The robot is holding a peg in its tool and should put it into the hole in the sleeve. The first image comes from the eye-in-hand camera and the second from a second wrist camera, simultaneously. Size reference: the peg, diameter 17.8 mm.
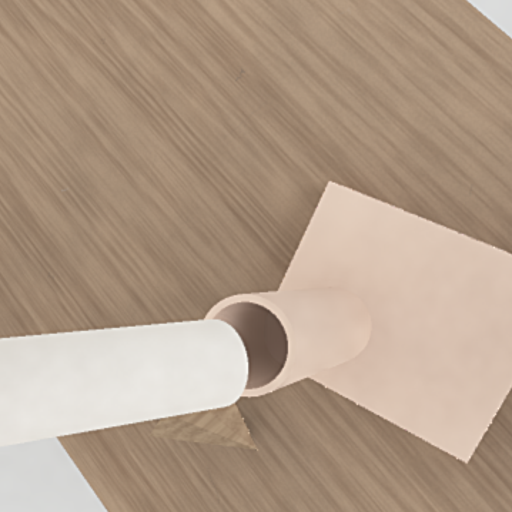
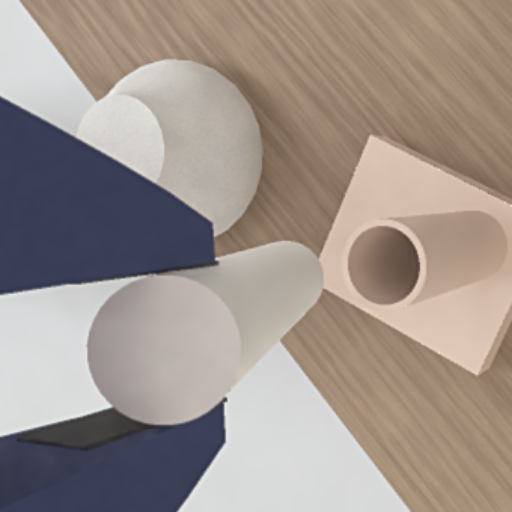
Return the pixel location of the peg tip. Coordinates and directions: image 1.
(216, 363)
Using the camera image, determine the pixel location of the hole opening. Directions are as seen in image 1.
(245, 345)
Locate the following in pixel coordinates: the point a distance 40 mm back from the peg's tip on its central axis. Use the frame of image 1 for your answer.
(45, 386)
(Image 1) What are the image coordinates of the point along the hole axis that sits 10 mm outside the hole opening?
(229, 349)
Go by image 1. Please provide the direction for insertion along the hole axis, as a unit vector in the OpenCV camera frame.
[0.54, -0.05, 0.84]
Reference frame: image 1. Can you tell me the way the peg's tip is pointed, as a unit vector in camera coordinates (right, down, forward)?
[0.83, -0.06, 0.55]
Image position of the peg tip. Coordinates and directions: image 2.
(285, 278)
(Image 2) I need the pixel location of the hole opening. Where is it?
(383, 265)
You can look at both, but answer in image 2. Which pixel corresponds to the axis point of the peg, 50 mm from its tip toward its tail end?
(240, 305)
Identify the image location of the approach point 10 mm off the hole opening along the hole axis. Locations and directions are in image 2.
(366, 269)
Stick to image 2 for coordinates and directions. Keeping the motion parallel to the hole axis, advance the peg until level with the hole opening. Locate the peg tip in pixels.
(356, 264)
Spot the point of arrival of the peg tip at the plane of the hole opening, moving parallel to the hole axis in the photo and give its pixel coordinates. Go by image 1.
(276, 347)
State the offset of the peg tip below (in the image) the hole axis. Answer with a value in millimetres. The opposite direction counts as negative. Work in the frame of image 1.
2.2
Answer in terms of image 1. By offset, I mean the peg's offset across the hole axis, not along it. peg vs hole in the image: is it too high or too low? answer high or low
low
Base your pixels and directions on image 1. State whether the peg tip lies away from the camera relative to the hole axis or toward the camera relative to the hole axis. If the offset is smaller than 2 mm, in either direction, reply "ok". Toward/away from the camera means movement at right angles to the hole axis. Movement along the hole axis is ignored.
Toward
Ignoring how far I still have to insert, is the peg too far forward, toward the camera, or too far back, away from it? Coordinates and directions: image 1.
It's too far forward.
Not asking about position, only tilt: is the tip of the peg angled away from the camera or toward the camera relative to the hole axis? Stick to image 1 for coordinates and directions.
Toward
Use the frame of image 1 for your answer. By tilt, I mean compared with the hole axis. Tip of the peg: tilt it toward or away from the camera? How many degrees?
Away, 23°
